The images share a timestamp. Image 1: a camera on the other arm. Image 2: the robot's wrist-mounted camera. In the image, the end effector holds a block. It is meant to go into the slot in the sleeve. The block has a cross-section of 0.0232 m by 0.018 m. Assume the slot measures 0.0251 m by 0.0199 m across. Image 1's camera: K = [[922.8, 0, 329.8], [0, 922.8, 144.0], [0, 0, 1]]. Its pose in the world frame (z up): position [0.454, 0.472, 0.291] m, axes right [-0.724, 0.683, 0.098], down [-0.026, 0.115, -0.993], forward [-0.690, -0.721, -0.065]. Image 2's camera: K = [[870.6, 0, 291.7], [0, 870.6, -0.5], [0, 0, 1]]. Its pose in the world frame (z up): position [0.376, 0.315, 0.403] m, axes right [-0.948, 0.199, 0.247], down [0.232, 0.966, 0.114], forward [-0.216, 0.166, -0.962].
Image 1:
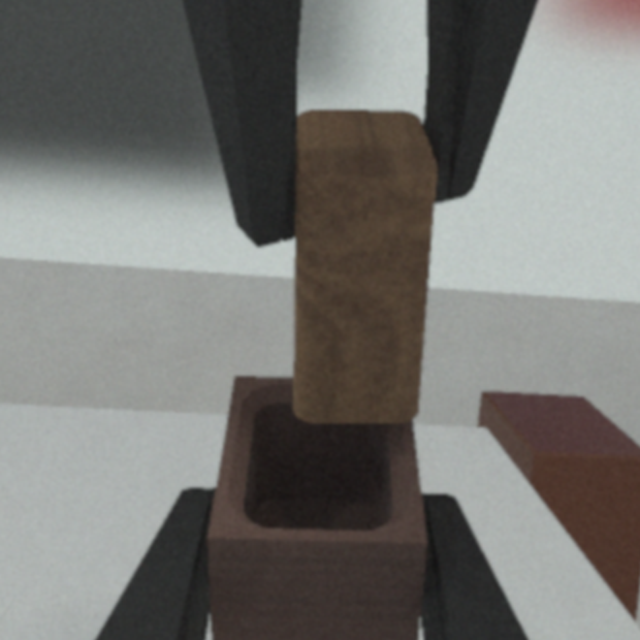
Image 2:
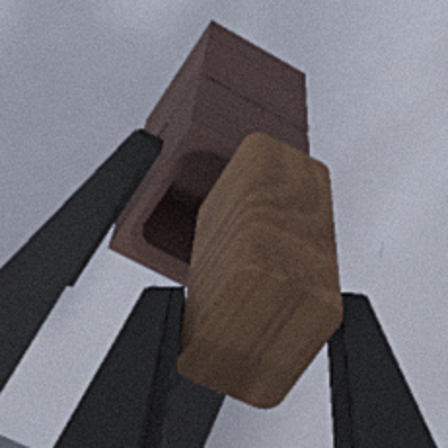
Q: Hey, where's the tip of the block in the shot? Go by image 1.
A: (352, 373)
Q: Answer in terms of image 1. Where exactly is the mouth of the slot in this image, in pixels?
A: (319, 449)
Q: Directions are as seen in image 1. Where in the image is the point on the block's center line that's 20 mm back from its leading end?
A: (357, 258)
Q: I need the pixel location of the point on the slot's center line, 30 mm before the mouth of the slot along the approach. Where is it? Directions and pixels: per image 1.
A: (324, 263)
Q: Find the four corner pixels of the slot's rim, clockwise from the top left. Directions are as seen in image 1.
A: (256, 391), (386, 394), (395, 519), (240, 516)
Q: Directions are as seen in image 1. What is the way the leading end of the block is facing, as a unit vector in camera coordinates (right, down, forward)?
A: [-0.02, 0.92, 0.39]
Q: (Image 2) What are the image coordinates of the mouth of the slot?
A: (208, 220)
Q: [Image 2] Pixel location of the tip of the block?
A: (263, 193)
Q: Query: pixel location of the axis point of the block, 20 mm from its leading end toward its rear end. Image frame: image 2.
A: (261, 261)
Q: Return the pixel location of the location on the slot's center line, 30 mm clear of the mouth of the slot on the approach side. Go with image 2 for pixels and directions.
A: (193, 330)
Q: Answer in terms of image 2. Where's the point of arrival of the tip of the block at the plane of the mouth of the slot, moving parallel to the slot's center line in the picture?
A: (264, 183)
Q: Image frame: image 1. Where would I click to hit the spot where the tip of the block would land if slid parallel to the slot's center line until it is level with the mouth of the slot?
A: (352, 391)
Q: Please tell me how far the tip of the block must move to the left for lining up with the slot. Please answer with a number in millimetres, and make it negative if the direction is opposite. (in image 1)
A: 4.5
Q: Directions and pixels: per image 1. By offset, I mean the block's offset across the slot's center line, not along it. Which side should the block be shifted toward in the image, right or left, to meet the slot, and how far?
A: Left, 4.5 mm
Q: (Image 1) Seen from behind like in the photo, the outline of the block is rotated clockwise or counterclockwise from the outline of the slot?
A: counterclockwise
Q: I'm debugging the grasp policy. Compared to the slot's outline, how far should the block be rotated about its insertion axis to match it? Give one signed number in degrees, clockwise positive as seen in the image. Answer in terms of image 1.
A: 2°
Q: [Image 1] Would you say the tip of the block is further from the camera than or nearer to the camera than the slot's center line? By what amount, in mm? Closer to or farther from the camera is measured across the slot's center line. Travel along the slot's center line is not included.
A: 13.1 mm further
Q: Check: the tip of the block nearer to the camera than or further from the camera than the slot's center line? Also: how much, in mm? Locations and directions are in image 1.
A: 13.1 mm further
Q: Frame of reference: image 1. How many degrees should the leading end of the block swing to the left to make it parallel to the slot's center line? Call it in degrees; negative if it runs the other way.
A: 0
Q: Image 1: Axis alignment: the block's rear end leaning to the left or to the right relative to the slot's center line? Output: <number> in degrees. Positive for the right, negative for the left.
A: 0
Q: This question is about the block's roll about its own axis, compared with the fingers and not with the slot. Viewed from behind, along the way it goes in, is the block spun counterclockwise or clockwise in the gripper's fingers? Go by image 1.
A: clockwise
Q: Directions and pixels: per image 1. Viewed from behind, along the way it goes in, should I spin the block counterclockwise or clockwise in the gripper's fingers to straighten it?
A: counterclockwise
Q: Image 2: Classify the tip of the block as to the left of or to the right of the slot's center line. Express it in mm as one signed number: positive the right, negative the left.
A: 10.1
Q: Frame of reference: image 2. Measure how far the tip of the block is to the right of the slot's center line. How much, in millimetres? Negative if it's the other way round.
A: 10.1
